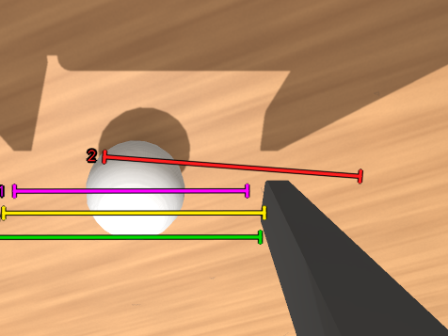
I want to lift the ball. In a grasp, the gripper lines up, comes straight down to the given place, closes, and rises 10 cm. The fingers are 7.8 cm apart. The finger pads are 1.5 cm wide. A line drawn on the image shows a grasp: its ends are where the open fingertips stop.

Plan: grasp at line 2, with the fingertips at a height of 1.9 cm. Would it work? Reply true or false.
false
